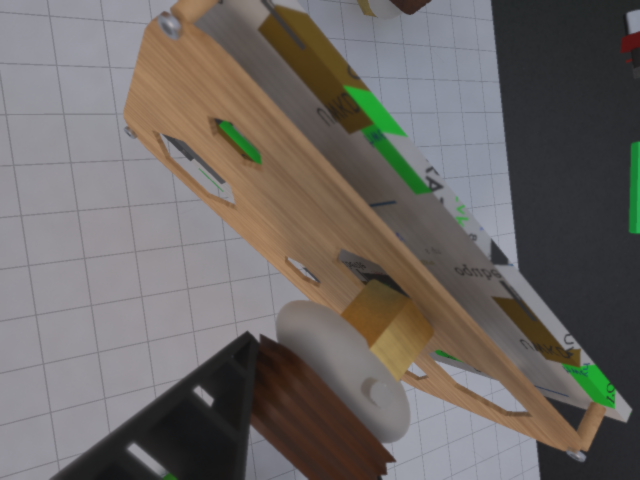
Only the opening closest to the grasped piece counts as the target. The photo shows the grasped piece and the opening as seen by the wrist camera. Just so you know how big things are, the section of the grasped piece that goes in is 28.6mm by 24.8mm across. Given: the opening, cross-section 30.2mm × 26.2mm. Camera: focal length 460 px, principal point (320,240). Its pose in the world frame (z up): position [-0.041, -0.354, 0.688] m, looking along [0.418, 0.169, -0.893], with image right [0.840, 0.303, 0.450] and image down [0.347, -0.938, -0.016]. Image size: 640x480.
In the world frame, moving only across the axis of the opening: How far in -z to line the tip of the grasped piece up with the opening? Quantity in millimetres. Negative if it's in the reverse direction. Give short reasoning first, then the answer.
Move right ≈ -12.3 mm, along [0.80, -0.31, 0.51]
Move away from the camera ≈ -3.7 mm, along [0.48, -0.19, -0.86]
z: -12.3 × 0.51 + -3.7 × -0.86 = -3.1 mm
Answer: 3.1
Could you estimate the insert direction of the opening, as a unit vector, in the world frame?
[0.37, 0.93, 0.00]
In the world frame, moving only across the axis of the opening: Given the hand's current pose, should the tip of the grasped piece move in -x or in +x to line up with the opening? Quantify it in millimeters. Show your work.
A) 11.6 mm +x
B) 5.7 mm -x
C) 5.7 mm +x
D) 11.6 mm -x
Move right ≈ -12.3 mm, along [0.80, -0.31, 0.51]
Move away from the camera ≈ -3.7 mm, along [0.48, -0.19, -0.86]
x: -12.3 × 0.8 + -3.7 × 0.48 = -11.6 mm
Answer: D
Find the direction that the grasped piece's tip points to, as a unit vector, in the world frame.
[0.46, 0.89, 0.00]
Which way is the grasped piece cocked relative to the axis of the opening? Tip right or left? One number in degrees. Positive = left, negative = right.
-5
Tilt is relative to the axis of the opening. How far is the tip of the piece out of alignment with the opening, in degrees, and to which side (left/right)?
5 degrees, right
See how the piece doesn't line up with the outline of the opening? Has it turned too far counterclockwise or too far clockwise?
clockwise
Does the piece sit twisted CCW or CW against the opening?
It sits twisted 2° CW.
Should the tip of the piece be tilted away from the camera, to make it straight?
No
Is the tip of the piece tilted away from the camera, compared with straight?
Yes
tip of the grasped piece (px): (397,309)
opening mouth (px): (370,280)
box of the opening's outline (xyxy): [335, 250, 408, 308]
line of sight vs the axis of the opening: 72°
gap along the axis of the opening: 1.5 mm
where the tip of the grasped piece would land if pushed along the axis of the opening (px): (400,305)
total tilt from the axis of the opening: 6°
